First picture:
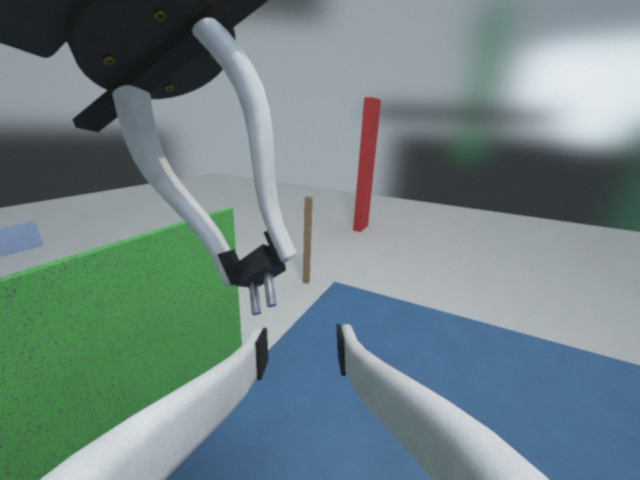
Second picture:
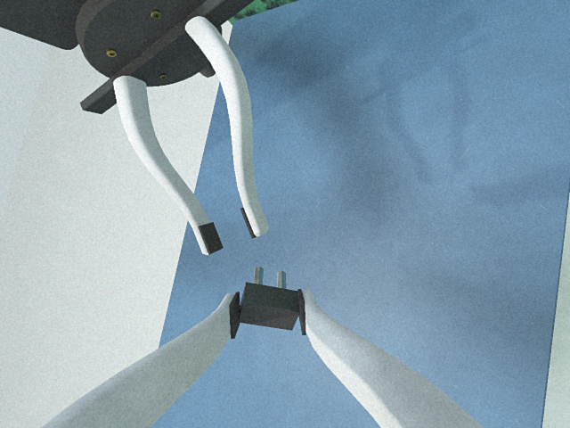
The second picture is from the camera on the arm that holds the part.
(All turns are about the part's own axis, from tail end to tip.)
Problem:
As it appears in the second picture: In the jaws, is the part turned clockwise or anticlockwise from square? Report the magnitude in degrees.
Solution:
Clockwise, 16°
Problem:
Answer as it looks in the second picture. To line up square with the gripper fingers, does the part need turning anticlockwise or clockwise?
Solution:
Anticlockwise
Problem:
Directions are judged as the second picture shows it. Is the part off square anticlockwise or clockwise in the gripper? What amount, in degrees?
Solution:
Clockwise, 16°
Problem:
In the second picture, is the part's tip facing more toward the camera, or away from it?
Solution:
Away
